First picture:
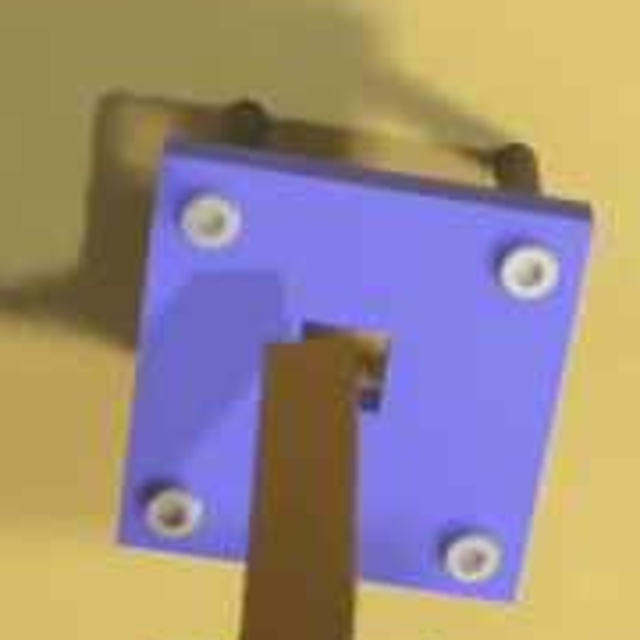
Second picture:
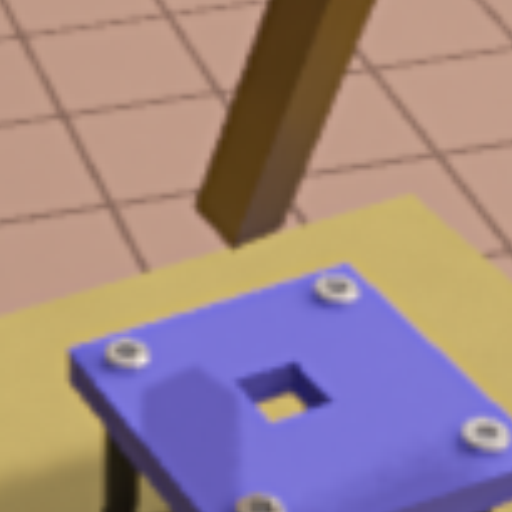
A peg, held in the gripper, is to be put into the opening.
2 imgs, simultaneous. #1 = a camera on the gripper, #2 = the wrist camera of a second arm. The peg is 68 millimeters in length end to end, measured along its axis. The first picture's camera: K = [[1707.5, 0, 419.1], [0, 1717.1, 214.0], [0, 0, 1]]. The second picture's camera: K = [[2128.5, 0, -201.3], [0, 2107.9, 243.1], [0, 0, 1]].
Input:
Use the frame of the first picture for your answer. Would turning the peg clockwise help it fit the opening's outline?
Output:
Yes.
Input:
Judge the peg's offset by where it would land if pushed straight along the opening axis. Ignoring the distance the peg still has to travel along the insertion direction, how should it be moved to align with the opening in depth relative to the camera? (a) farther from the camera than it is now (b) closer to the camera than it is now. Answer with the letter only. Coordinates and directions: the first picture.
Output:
a
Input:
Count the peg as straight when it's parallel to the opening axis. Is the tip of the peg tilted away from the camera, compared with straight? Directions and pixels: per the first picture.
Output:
No
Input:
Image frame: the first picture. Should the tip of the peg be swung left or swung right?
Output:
It should be swung right.
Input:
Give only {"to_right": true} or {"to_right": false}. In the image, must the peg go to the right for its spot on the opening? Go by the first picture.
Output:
{"to_right": true}
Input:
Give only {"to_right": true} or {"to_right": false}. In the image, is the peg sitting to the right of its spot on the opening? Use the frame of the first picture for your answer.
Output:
{"to_right": false}
